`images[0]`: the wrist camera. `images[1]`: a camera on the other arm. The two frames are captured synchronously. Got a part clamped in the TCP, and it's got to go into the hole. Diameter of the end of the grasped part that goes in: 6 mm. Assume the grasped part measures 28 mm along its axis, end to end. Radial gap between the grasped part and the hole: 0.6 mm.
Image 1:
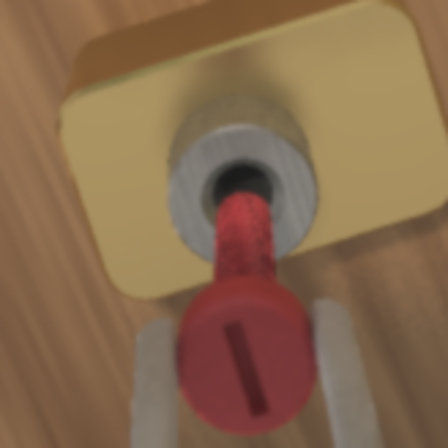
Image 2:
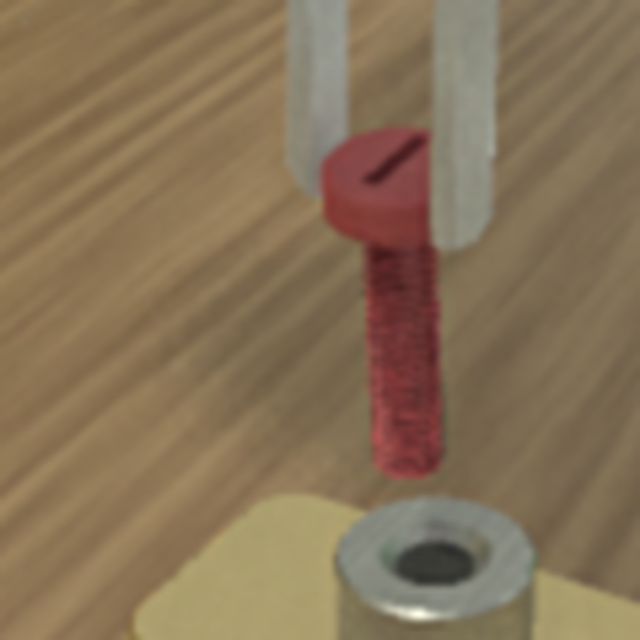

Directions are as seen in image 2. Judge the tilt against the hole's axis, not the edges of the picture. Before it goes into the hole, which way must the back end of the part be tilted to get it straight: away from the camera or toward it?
The back end must be tilted 5° away from the camera.

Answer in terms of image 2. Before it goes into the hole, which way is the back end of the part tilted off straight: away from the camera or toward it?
The back end is tilted 5° toward the camera.

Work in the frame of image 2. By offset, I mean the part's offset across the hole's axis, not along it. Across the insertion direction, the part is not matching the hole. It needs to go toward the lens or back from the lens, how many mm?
Back from the lens, 2.8 mm.

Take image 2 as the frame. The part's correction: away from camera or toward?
Away from the camera.

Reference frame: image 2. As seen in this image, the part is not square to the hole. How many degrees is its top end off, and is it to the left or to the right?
2 degrees, to the left

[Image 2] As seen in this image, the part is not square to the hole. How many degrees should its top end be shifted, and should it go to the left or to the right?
2 degrees, to the right

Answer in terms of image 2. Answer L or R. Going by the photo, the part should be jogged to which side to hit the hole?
R

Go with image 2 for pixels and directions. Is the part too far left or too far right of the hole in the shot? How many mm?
Left, 2.3 mm
